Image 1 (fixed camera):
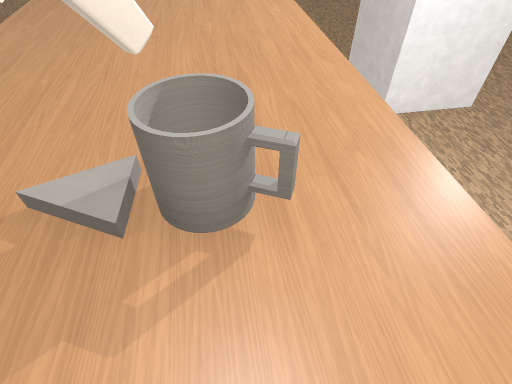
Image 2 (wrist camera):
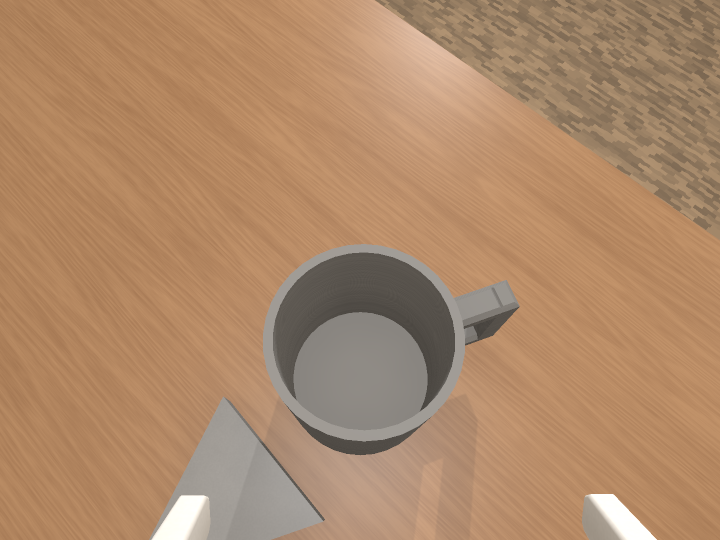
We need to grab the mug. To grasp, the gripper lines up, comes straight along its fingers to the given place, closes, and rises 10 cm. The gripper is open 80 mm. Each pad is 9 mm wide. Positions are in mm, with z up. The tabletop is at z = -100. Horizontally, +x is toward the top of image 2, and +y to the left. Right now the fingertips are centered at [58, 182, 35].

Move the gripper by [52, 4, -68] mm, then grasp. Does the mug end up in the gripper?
Yes.
